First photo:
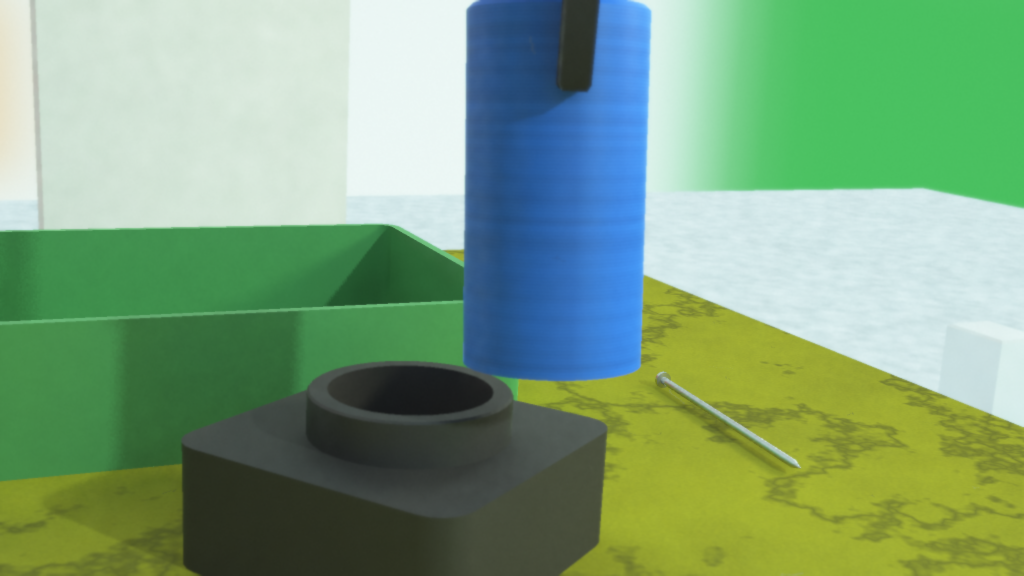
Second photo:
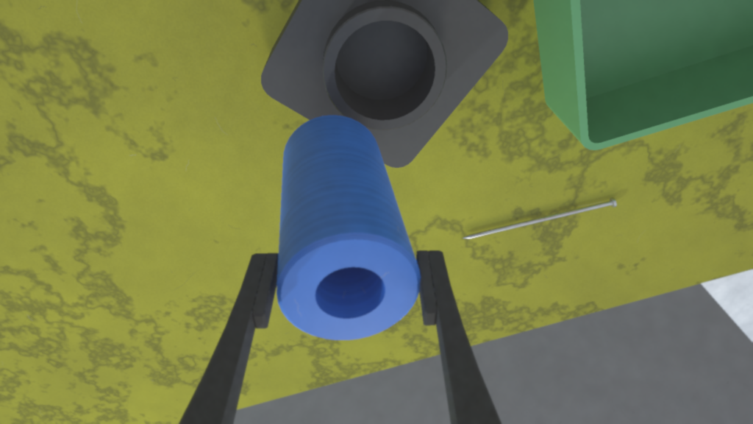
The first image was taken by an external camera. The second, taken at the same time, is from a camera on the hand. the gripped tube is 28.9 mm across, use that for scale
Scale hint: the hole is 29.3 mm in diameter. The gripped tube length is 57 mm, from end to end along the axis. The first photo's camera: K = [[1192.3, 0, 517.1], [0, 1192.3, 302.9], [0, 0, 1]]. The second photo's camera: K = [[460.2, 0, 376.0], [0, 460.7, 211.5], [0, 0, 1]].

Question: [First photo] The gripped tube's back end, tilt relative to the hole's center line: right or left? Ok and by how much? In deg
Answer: left, 2 degrees
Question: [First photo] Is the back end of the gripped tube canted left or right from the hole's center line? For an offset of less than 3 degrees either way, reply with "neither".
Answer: neither
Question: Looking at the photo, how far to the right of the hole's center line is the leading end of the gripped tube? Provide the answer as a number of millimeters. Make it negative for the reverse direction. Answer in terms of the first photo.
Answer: 23.6
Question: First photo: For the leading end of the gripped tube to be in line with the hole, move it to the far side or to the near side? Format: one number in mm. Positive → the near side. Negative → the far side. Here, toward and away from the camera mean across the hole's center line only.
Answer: -14.8
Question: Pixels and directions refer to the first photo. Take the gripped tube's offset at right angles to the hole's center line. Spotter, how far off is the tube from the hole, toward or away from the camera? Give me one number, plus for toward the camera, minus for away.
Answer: +14.8 mm
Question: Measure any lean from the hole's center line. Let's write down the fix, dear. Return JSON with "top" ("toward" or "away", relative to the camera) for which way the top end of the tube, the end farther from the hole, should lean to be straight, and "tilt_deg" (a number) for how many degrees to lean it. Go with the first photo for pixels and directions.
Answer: {"top": "toward", "tilt_deg": 5}
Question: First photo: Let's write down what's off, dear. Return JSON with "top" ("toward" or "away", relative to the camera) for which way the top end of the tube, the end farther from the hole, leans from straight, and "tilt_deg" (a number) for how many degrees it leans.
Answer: {"top": "away", "tilt_deg": 5}
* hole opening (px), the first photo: (410, 388)
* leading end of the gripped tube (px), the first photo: (551, 362)
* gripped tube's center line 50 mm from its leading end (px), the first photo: (557, 49)
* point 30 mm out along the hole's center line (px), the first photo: (416, 221)
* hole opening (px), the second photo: (385, 73)
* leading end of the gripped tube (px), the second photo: (332, 160)
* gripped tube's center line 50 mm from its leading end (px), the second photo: (347, 271)
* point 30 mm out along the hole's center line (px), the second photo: (394, 116)
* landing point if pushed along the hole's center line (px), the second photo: (332, 144)
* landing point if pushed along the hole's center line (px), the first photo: (547, 422)
